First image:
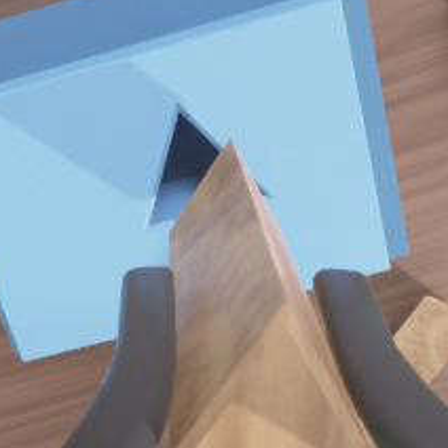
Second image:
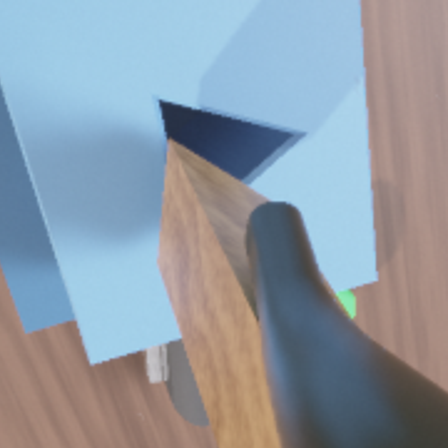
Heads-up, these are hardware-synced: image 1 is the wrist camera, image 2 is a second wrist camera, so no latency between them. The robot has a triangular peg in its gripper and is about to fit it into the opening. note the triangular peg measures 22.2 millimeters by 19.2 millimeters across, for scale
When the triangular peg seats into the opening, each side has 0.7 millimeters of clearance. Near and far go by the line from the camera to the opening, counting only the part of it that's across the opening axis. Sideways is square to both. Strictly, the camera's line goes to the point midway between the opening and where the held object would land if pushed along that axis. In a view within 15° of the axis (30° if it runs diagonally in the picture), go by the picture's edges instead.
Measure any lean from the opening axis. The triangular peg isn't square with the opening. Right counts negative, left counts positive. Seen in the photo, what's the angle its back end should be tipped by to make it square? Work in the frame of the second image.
-2°

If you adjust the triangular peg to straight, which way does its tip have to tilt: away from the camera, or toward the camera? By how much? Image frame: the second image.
Toward the camera, 2 degrees

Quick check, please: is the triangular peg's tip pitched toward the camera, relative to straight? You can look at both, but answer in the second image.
No

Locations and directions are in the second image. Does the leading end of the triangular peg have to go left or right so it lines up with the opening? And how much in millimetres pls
5.6 mm right

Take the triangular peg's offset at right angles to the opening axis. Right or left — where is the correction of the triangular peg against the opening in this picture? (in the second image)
Right

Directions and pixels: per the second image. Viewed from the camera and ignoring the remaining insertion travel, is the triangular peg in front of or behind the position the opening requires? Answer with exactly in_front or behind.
behind

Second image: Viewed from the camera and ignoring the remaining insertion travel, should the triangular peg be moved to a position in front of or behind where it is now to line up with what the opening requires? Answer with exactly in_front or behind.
in_front

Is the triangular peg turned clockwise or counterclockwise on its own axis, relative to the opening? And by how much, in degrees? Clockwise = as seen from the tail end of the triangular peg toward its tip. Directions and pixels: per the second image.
17° clockwise

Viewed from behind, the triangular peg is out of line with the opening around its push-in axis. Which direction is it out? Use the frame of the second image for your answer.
Clockwise
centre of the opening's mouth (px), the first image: [197, 179]
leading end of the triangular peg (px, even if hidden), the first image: [226, 199]
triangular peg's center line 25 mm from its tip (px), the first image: [237, 246]
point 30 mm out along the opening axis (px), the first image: [206, 225]
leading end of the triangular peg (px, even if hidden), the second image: [199, 200]
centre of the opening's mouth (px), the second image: [215, 159]
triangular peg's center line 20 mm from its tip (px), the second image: [228, 260]
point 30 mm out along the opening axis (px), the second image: [273, 248]
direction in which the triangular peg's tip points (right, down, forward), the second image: [-0.17, -0.52, 0.84]
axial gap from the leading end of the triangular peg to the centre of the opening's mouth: 3.6 mm
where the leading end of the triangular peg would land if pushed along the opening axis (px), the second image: [194, 190]
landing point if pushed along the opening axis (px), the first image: [225, 194]
